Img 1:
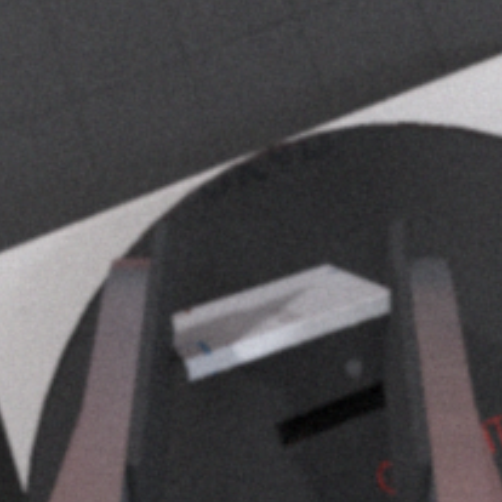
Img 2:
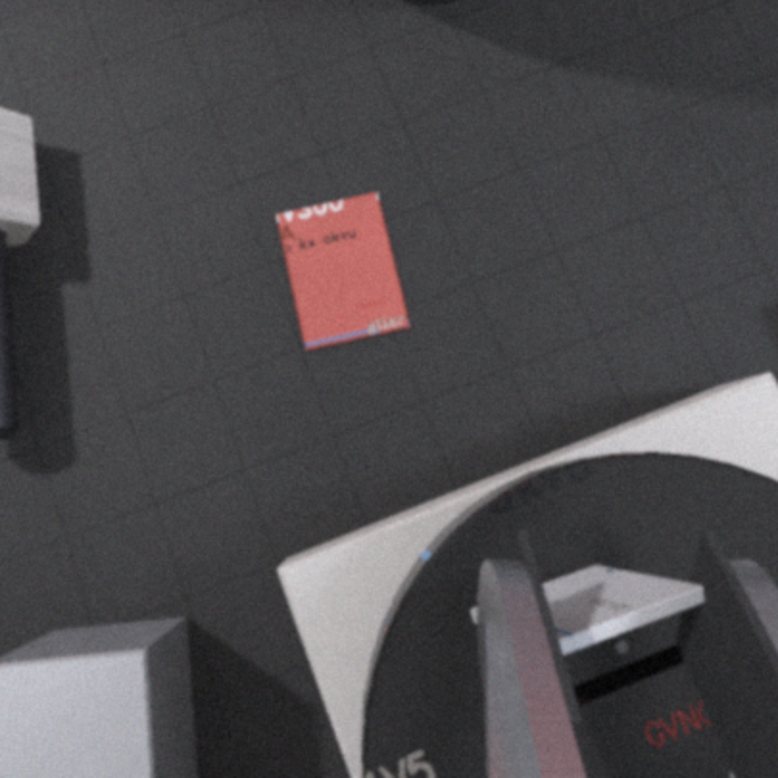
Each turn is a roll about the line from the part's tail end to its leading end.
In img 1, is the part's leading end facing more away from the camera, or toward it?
Away

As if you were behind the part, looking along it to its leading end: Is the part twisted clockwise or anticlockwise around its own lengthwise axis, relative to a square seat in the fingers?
Anticlockwise

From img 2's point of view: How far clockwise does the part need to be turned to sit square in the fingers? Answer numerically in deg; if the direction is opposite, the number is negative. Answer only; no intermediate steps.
16.0

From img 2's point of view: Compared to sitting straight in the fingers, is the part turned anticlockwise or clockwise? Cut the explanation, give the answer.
Anticlockwise

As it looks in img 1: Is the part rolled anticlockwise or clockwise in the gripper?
Anticlockwise

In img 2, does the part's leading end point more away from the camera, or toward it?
Away
